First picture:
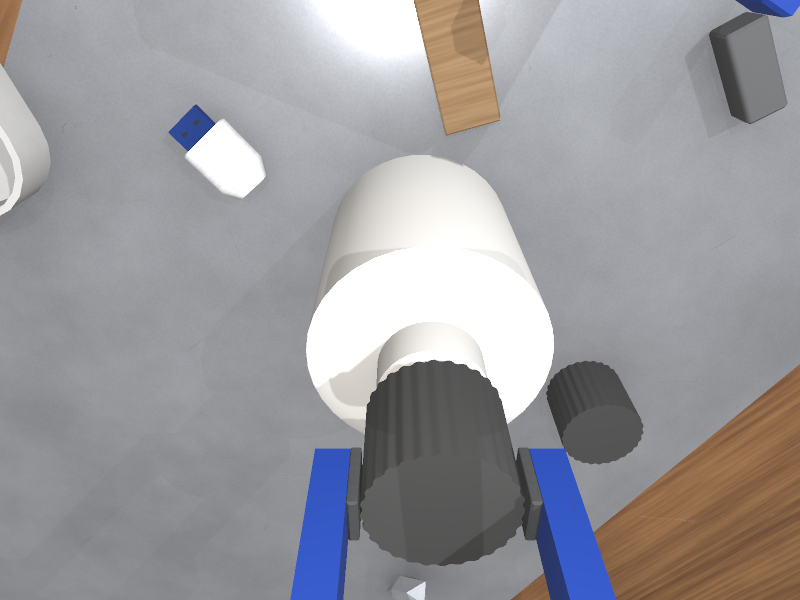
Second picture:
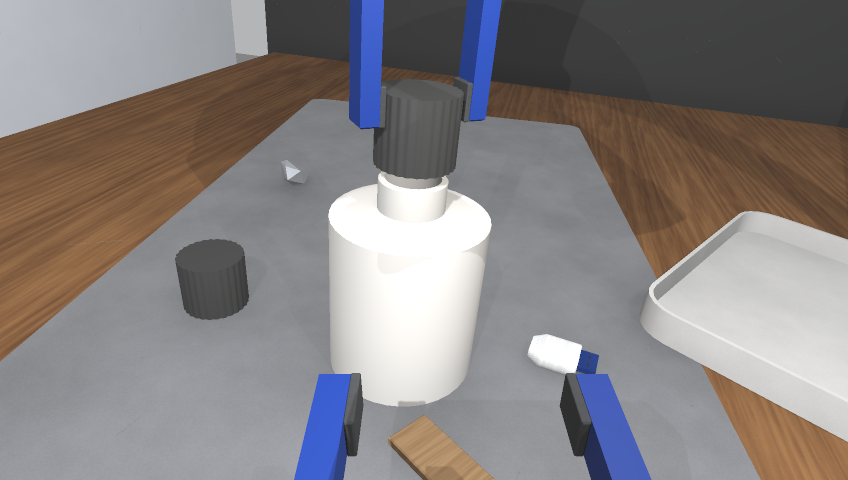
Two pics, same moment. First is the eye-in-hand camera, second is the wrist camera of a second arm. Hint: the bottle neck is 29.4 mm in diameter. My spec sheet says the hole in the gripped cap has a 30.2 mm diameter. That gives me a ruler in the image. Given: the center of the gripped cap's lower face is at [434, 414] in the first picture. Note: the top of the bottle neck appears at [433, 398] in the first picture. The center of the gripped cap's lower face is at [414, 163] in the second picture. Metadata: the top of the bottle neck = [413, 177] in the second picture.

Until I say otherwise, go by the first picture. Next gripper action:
It's lined up and straight, so guide it straight on.
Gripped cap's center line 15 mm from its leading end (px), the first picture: [437, 459]
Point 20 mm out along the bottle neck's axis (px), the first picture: [437, 455]
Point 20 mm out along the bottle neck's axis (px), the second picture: [416, 130]
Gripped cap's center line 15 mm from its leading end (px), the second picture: [417, 127]
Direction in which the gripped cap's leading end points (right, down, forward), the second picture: [-0.08, 0.87, 0.49]
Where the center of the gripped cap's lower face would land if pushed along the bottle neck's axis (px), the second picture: [413, 177]
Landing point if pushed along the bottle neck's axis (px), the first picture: [432, 398]
